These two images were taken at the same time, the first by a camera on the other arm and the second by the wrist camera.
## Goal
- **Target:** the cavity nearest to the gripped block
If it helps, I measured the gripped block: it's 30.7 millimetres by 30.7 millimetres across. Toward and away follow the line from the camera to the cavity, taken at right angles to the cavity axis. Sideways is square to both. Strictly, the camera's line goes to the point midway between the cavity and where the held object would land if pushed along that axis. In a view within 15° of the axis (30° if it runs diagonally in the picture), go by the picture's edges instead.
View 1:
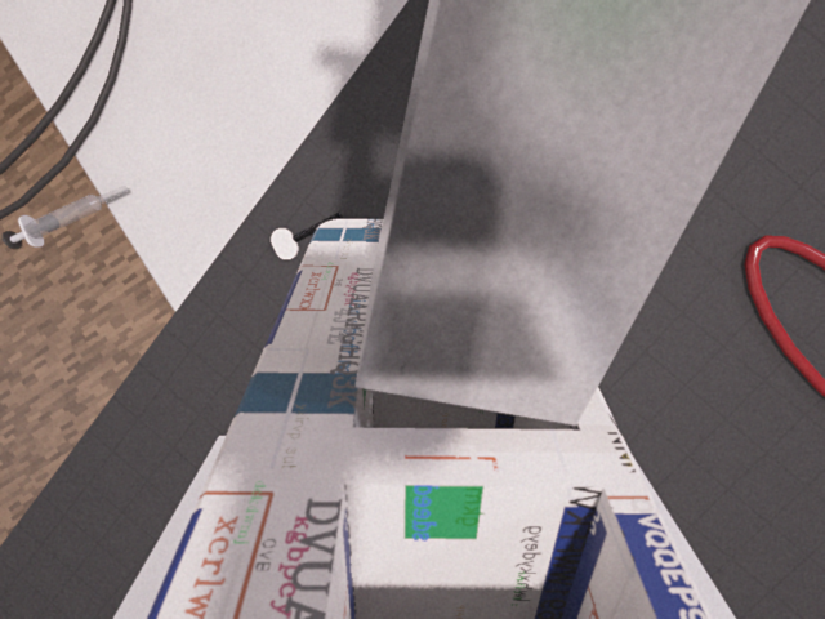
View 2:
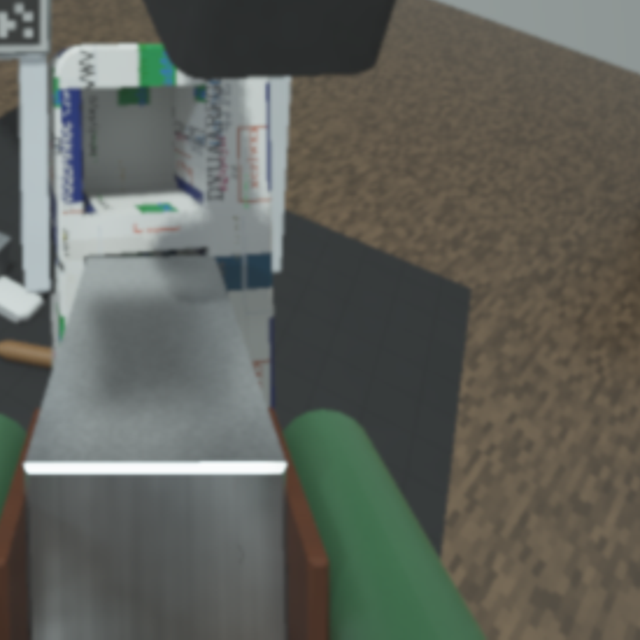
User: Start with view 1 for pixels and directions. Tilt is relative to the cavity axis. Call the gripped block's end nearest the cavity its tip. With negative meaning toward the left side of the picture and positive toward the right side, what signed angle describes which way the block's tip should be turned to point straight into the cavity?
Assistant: +12°

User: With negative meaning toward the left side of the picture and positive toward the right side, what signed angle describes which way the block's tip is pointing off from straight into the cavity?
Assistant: -12°
